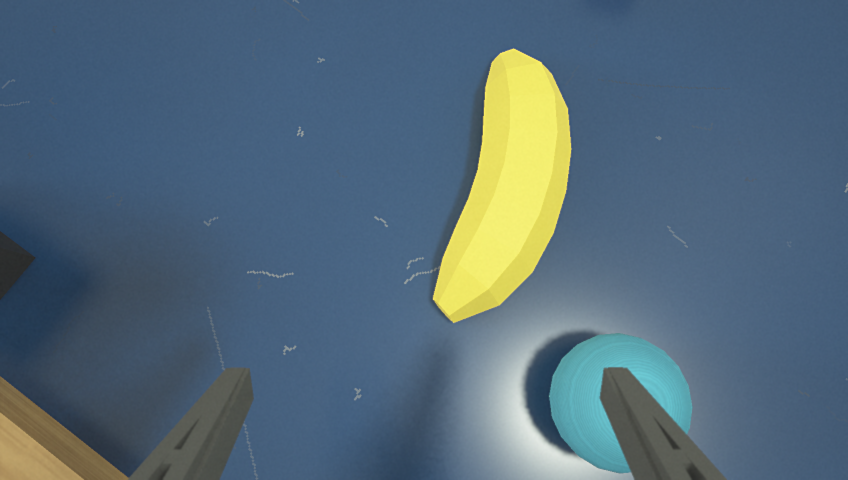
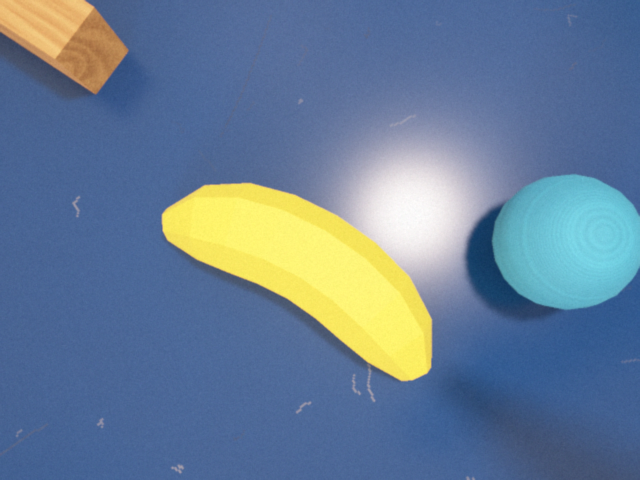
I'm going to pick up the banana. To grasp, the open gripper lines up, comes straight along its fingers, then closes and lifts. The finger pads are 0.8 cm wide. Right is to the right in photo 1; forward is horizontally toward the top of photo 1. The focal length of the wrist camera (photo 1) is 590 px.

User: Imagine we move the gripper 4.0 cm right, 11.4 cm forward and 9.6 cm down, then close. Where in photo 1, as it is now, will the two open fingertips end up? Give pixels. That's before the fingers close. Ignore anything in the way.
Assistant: (434, 92) and (612, 91)

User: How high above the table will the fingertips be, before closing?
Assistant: 1.1 cm

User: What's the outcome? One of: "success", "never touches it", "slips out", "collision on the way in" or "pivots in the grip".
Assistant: success

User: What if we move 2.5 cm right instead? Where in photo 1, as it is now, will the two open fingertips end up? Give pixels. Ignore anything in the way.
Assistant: (370, 383) and (719, 382)

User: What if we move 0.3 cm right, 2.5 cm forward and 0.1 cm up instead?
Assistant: (273, 264) and (610, 263)

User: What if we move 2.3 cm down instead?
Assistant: (278, 381) and (574, 380)

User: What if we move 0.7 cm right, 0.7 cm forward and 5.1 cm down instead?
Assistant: (325, 355) and (572, 355)

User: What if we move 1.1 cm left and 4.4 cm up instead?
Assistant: (80, 390) and (614, 390)

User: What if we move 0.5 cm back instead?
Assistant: (250, 410) and (602, 409)

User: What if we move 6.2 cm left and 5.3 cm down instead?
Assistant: (94, 379) and (339, 378)
